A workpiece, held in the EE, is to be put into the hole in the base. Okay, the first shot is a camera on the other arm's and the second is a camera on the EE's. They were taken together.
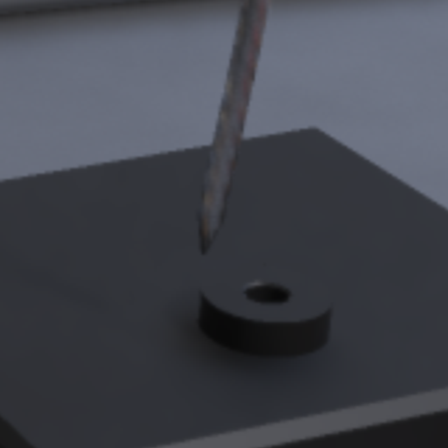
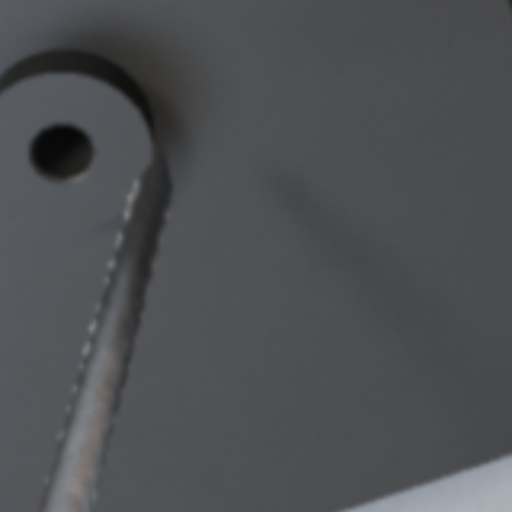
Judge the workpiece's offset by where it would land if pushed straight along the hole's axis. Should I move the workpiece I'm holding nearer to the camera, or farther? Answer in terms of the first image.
I should move it farther.
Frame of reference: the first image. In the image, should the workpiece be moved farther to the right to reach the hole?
Yes
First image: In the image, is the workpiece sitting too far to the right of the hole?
No
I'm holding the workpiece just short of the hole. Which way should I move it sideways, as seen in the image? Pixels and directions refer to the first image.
Right.
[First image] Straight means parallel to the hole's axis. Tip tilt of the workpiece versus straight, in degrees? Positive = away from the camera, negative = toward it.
-7°
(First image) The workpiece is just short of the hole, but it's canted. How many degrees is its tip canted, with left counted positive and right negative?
+7°
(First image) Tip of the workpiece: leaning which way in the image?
Left
